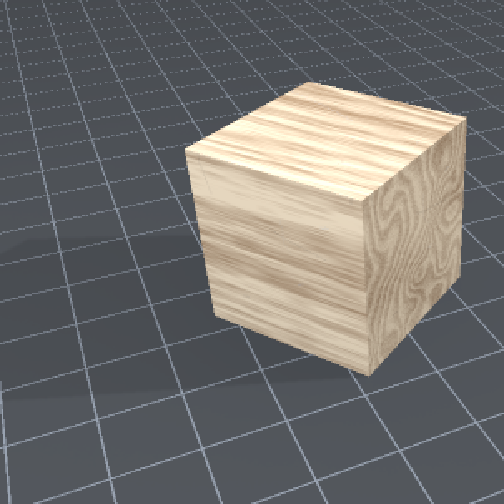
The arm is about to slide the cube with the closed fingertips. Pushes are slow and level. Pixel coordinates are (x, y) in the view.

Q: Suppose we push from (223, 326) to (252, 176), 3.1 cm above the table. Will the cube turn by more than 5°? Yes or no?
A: Yes
